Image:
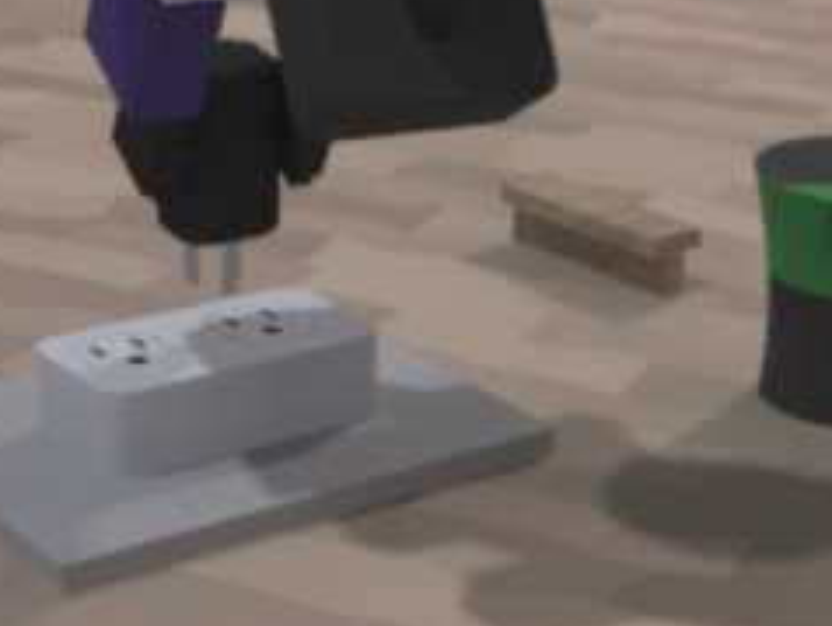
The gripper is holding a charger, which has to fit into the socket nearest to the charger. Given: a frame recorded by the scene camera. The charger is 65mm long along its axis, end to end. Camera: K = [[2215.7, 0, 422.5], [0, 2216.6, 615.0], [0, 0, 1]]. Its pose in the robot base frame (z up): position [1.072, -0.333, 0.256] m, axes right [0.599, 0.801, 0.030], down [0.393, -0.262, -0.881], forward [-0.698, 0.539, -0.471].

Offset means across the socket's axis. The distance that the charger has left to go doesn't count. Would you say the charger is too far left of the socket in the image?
Yes
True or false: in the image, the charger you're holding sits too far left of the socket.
True
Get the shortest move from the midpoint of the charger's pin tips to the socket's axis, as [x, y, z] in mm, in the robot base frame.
[-1.6, 14.0, 0.0]
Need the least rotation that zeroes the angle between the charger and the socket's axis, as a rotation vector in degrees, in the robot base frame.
[-3, -4, 0]
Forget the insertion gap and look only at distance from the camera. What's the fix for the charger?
Move it away from the camera.
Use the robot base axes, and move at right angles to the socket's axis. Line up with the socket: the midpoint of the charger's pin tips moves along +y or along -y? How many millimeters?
14.0 mm +y
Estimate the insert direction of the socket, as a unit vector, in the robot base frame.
[0.00, 0.00, -1.00]
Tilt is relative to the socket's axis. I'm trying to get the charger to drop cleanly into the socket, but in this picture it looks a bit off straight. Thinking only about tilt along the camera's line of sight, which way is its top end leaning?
Toward the camera
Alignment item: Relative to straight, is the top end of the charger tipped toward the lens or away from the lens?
The top end is tipped 5° toward the lens.
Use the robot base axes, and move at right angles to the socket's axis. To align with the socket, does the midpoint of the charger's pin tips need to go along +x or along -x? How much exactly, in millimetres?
1.6 mm -x
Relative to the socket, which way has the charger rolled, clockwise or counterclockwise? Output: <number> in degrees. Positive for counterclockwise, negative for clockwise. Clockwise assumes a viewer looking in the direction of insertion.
-7
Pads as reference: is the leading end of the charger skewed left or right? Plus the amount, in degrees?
3 deg right
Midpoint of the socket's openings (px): (260, 323)
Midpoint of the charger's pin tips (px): (220, 286)
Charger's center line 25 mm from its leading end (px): (218, 200)
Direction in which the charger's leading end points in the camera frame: [-0.03, 0.84, 0.54]
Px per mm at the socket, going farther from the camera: 1.3
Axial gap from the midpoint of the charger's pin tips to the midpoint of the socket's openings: 14.2 mm
